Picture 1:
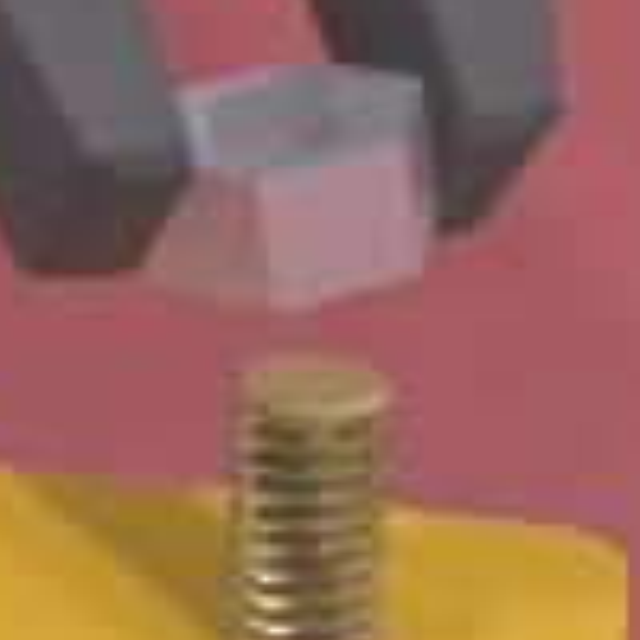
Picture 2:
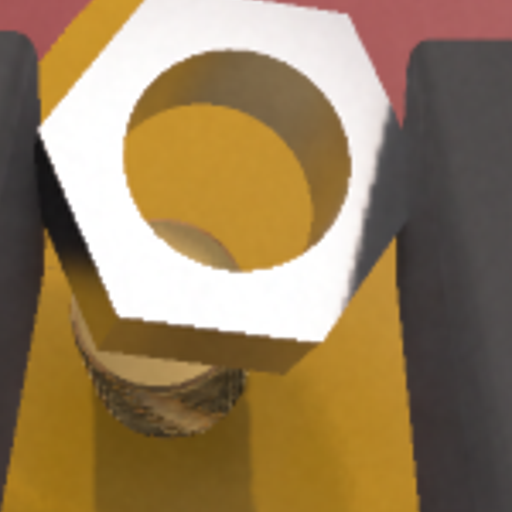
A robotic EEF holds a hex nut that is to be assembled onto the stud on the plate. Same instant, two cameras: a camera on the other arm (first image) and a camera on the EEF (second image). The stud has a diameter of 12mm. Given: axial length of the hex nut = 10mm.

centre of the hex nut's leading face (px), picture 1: (298, 249)
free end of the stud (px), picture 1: (312, 380)
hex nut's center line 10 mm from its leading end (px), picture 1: (280, 119)
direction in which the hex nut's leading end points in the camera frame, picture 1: [0.15, 0.97, 0.21]
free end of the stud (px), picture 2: (159, 302)
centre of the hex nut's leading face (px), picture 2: (206, 206)
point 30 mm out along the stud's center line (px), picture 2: (136, 173)
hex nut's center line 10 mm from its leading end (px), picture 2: (237, 159)
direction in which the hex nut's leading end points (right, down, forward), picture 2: [-0.20, 0.34, 0.92]
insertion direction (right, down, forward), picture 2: [-0.02, 0.35, 0.94]
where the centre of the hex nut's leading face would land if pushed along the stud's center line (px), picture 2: (209, 252)
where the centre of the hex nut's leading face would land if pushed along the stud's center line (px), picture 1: (293, 401)

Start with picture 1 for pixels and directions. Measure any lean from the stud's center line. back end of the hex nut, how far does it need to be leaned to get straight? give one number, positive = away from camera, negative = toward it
+5°

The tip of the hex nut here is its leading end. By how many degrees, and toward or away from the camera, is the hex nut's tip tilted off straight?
5 degrees, away from the camera.

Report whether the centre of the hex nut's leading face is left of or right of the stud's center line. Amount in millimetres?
left, 1.3 mm

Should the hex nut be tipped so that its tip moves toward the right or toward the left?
Its tip should move toward the left.

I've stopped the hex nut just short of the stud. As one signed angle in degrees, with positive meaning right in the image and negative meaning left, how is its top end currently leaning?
-9°

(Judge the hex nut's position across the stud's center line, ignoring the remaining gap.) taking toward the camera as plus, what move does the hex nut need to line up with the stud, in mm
-4.5 mm

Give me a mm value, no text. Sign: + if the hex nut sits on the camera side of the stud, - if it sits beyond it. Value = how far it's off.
4.5

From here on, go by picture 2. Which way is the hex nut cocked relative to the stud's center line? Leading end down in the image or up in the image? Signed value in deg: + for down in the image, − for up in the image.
0
